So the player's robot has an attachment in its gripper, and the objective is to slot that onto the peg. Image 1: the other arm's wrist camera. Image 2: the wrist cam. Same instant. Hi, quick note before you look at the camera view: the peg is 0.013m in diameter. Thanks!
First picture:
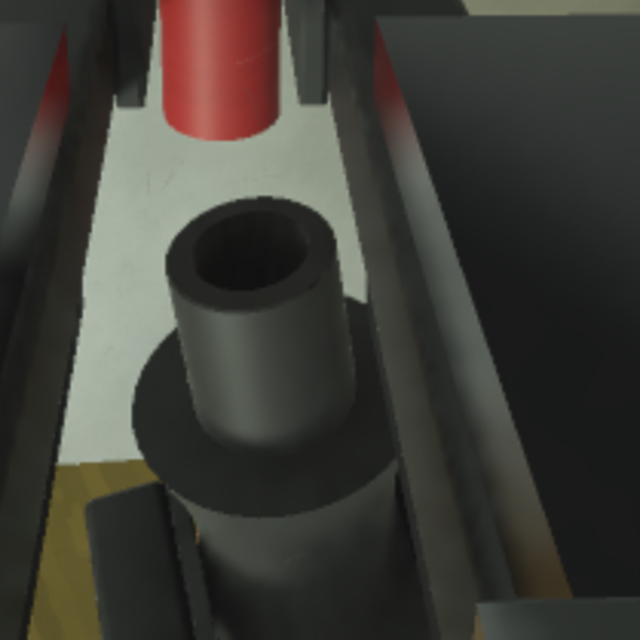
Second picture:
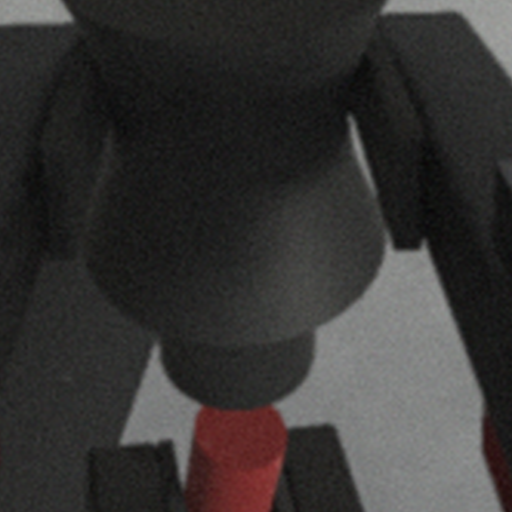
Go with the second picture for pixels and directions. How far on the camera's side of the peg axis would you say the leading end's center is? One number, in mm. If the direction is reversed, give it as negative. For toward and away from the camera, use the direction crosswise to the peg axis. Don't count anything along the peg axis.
1.7
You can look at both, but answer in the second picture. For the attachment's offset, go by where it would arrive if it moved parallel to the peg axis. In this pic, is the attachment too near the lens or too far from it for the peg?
Too near
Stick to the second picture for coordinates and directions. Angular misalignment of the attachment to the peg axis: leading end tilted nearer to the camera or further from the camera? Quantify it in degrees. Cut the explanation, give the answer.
2° further
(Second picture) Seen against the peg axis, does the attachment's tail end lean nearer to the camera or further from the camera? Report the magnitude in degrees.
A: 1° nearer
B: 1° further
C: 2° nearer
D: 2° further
C
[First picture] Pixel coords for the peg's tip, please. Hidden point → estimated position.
(221, 109)
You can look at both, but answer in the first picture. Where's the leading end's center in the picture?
(249, 249)
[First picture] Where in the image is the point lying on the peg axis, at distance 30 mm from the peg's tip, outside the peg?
(224, 330)
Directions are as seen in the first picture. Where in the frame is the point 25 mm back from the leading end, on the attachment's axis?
(278, 412)
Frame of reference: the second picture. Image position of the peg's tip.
(240, 429)
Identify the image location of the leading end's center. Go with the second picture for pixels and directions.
(237, 347)
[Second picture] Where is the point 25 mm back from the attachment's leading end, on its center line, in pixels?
(232, 201)
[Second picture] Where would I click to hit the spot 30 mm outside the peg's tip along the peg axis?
(272, 276)
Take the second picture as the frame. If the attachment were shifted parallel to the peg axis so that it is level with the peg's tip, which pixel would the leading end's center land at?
(220, 435)
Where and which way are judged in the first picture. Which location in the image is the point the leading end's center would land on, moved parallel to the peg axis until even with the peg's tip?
(249, 112)
